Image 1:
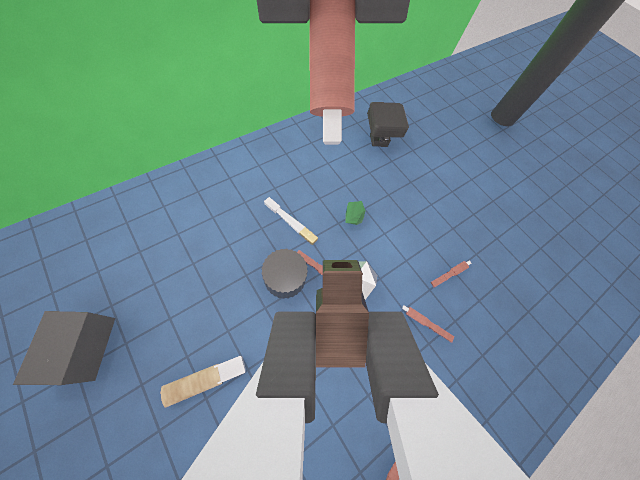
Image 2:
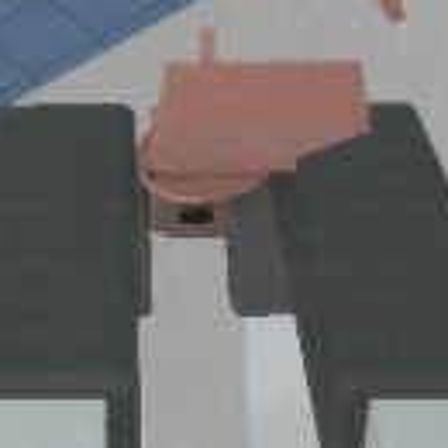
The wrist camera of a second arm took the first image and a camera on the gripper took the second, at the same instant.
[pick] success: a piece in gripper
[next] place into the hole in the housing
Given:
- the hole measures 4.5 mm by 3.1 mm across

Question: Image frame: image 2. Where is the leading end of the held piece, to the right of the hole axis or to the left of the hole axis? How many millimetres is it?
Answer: 2 mm left
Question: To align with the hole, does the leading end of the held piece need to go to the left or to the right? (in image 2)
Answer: right
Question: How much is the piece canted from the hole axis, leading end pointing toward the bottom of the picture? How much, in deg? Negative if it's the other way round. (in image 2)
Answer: 13
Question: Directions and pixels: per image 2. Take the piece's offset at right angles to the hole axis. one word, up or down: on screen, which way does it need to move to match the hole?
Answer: down
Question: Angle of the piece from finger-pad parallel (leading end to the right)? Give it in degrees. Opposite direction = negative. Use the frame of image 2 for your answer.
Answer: 0
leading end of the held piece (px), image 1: x=331, y=142
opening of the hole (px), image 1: x=341, y=265
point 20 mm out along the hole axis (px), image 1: x=344, y=168
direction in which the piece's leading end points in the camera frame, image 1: [0.00, 1.00, 0.09]
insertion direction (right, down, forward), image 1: [0.00, 0.95, 0.31]
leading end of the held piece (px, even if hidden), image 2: x=187, y=172
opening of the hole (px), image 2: x=195, y=210
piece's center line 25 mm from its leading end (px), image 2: x=202, y=157
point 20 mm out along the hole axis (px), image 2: x=207, y=256
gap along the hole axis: 25 mm
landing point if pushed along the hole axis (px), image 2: x=176, y=133
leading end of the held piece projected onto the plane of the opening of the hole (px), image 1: x=330, y=249
